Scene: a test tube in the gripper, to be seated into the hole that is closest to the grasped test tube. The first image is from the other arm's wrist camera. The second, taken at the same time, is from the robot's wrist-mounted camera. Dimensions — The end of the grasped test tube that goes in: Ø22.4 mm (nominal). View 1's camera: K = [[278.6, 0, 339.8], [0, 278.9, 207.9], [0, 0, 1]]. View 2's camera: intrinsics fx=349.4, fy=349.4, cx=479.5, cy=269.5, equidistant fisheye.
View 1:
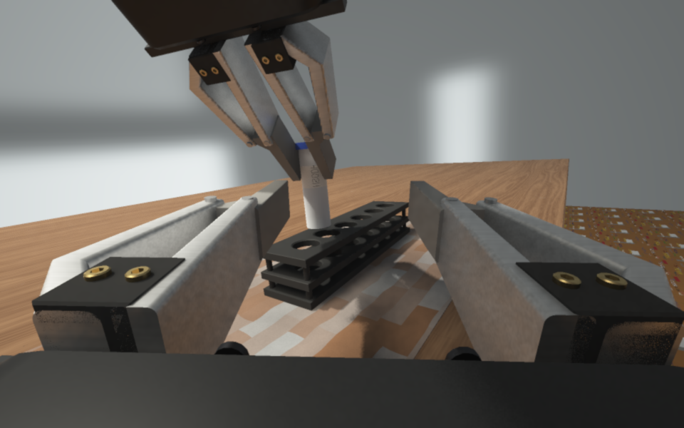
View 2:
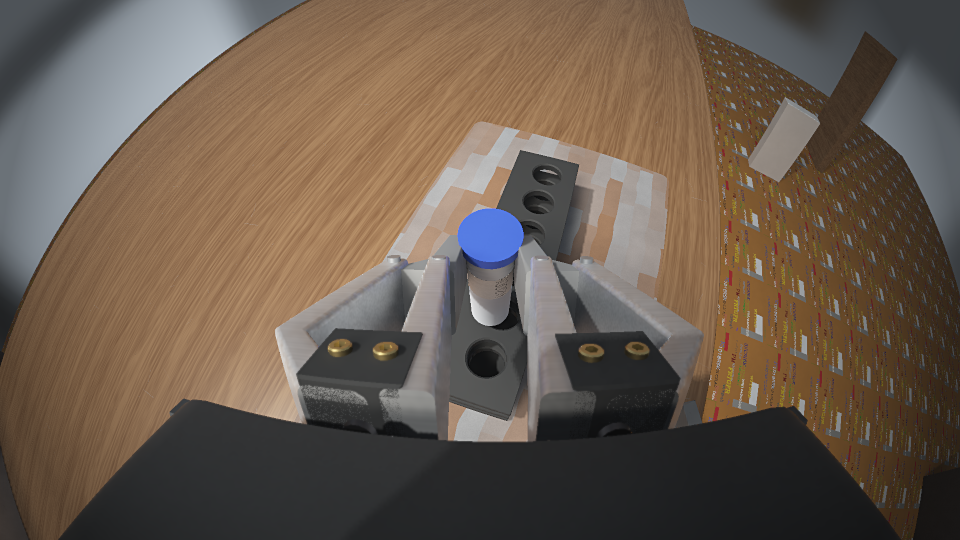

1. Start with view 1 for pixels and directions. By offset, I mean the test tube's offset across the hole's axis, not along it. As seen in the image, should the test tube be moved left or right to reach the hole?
Right

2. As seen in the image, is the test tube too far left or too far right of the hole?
Too far left

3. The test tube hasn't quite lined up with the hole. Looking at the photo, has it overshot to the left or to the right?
It has overshot to the left.

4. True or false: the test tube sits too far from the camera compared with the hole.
True

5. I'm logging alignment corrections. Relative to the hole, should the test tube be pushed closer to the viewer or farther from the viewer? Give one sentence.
It should be pushed closer to the viewer.

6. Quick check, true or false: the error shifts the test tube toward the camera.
False
